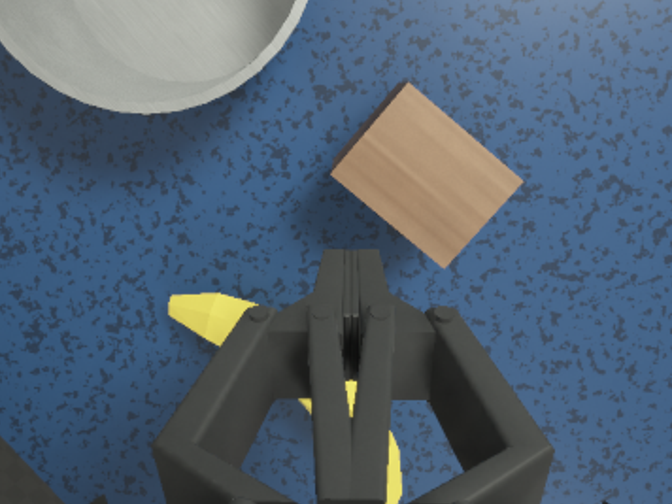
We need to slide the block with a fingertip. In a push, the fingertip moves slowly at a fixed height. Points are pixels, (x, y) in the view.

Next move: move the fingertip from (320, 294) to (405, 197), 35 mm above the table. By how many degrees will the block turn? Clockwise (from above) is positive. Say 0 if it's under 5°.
0
